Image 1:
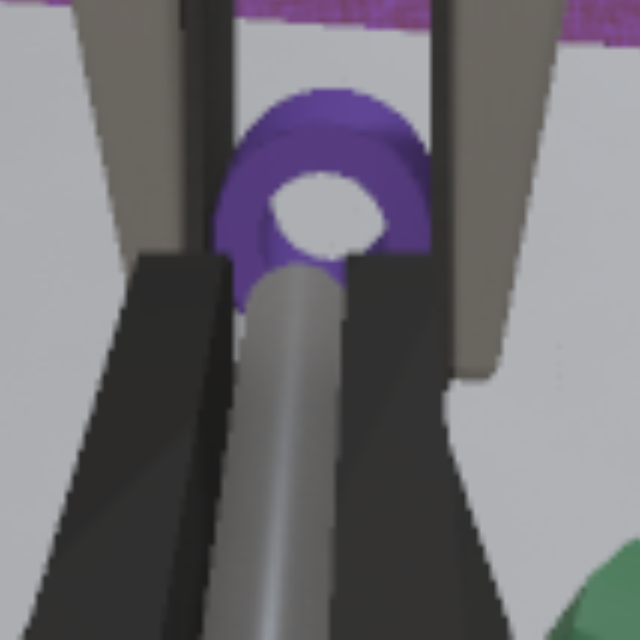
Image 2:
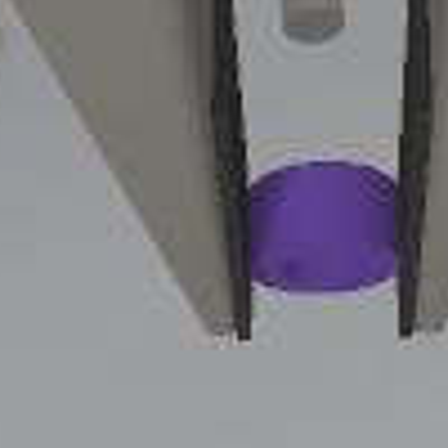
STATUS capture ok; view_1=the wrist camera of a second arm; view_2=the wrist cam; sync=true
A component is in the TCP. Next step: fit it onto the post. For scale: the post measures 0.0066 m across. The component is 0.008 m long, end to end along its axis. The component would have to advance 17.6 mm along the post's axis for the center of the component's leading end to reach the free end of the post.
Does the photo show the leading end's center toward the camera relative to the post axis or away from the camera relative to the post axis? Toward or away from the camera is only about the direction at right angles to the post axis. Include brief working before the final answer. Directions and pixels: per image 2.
Image 2: leading end at [321, 190], post at [314, 26]
Image 1: leading end at [322, 238], post at [297, 317]
Let g be the gap along the axis, d the offset away from image 2's camera, and s the offset to the right in image 2
s ≈ -1.2 mm
In image 2 it looks 16.4 mm out along the axis: 0.84 g + 0.54 d = 16.4
In image 1 it looks 5.0 mm out along the axis: 0.44 g - 0.9 d - 0.03 s = 5.0
Solving: g = 17.6 mm, d = 3.1 mm
Final answer: Away

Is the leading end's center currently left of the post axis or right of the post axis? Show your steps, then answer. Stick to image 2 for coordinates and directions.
Leading end at [321, 190], post at [314, 26]
Gap along the axis ≈ 17.6 mm
Pushed straight on, it lands at [304, 42]
Its miss has a component of 11.1 px left
Scale that way ≈ 9.51 px/mm
Offset = 11.1 / 9.51 = 1.2 mm
Final answer: Left
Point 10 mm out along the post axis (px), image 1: [303, 244]
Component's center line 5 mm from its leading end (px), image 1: [328, 213]
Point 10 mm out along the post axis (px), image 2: [323, 110]
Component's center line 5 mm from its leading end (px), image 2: [324, 236]
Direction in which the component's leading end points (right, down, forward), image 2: [-0.05, -0.97, 0.23]
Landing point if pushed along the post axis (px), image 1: [314, 365]

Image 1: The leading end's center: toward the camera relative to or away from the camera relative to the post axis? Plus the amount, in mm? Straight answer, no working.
Away, 2.9 mm

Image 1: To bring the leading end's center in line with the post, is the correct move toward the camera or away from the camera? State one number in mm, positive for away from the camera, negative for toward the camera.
-2.9
